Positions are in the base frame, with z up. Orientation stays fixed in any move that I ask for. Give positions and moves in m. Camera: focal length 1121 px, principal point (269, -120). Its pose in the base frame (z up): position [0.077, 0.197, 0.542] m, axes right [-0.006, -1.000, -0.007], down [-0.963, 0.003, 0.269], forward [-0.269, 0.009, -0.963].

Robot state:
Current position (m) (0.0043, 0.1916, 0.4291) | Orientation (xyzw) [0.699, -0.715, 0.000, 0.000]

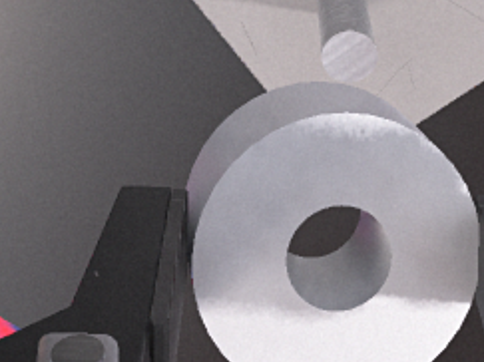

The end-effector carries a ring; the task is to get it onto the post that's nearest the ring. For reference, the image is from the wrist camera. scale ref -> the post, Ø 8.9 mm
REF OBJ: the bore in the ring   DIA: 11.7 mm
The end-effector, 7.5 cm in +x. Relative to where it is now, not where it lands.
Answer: (0.0750, 0.0000, 0.0000)
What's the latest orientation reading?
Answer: [0.699, -0.715, 0.000, 0.000]
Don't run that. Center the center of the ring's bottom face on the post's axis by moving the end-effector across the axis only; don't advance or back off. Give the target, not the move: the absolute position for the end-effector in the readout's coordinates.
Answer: (0.0049, 0.1846, 0.4291)
